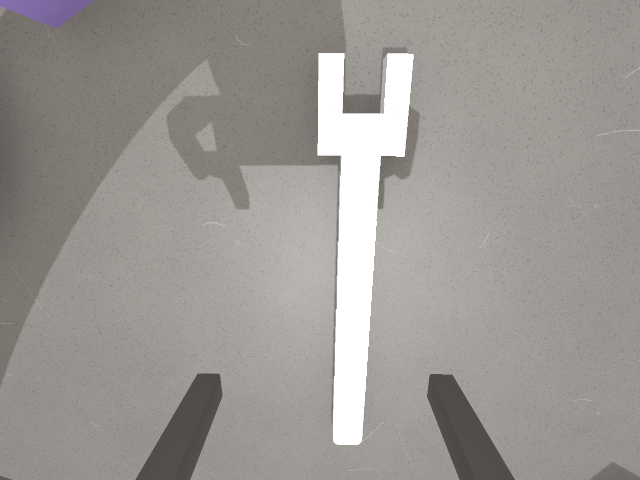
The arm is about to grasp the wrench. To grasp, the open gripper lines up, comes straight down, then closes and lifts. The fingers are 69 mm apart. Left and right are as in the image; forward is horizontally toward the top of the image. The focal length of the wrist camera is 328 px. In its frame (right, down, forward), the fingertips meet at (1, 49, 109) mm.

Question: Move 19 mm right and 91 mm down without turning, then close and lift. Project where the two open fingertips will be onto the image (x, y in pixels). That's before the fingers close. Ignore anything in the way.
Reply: (297, 273) and (413, 273)

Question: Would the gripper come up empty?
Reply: Yes.

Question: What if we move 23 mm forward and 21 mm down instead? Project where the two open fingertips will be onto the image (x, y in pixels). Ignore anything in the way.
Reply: (231, 295) and (417, 295)

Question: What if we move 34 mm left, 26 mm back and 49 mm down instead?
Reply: (187, 355) and (324, 355)

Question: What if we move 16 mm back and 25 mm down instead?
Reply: (242, 372) and (406, 372)

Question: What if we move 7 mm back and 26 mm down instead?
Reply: (241, 353) and (407, 353)

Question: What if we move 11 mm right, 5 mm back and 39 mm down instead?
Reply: (272, 330) and (425, 330)

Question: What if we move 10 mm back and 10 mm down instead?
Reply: (232, 387) and (416, 387)

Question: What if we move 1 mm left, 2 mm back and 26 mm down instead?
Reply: (238, 343) and (407, 344)

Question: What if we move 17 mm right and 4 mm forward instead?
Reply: (270, 375) and (480, 375)
